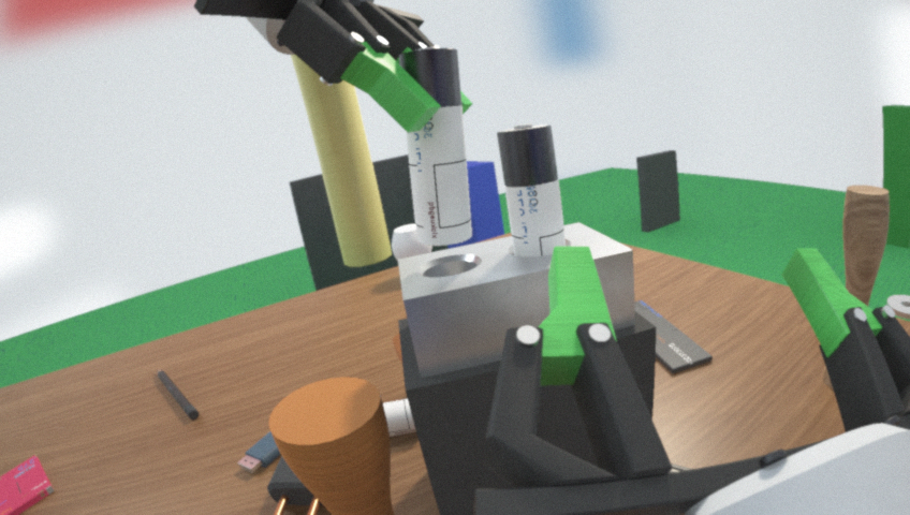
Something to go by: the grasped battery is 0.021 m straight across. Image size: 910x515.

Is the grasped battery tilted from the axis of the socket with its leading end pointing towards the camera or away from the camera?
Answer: away
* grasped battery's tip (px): [444, 237]
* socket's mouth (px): [449, 265]
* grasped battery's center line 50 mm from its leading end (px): [432, 105]
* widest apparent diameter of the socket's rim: 55 px
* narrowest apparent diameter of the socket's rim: 17 px
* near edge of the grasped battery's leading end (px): [445, 245]
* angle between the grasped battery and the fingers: 41°
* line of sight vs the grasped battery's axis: 74°
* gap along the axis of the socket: 10.8 mm
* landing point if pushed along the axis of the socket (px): [449, 264]
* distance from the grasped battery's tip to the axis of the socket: 1.2 mm
